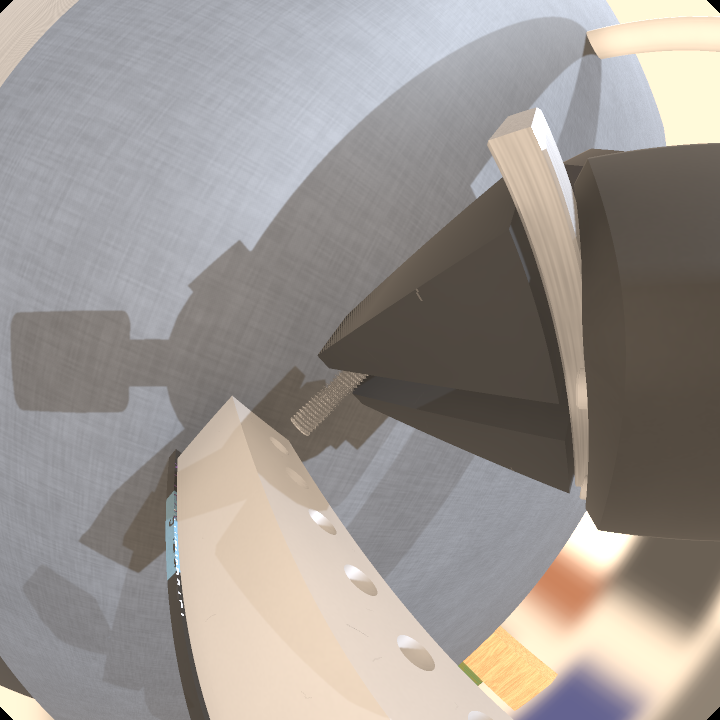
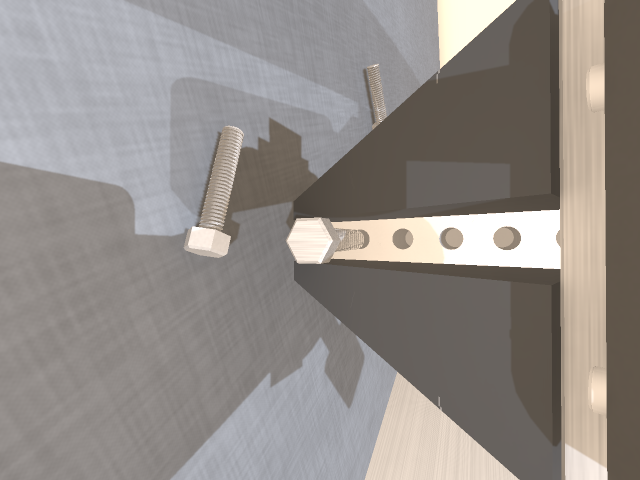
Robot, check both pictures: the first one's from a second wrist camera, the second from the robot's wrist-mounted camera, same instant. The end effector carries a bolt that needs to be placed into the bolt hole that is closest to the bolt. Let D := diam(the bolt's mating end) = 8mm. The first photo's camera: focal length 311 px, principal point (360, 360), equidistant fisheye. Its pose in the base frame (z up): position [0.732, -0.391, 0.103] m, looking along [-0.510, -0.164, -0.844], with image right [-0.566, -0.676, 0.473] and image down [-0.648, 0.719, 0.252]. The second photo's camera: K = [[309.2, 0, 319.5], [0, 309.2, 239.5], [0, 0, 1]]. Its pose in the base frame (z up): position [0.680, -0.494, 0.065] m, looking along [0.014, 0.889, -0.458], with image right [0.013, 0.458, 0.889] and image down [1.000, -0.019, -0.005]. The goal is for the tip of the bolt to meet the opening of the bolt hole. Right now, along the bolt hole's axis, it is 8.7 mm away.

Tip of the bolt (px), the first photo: (298, 427)
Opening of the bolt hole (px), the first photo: (279, 445)
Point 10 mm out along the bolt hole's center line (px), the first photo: (300, 422)
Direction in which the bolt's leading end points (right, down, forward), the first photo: [-0.71, 0.70, -0.12]
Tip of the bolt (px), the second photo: (355, 239)
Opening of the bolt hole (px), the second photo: (360, 239)
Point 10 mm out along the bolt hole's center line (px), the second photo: (351, 239)
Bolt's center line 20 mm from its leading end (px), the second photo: (336, 239)
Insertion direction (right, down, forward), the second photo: [0.46, -0.02, 0.89]
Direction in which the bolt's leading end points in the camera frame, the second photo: [0.41, -0.01, 0.91]
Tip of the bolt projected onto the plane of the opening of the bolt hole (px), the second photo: (362, 239)
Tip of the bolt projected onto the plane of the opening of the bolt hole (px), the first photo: (280, 447)
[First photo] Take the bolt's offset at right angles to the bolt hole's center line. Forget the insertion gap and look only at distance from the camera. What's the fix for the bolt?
Move it away from the camera.
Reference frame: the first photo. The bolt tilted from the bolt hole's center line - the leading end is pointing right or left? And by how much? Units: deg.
2° left
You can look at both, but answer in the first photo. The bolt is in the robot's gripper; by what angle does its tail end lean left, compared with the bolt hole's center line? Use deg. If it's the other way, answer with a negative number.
-2
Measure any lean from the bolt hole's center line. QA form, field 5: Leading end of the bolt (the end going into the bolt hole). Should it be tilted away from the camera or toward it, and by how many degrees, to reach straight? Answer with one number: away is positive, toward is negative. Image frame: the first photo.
-2°
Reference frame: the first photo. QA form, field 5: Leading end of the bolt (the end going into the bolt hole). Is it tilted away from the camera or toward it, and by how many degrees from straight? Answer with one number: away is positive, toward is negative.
2°
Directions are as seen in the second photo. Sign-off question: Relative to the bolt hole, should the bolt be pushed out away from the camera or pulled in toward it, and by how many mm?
Out away from the camera, 1 mm
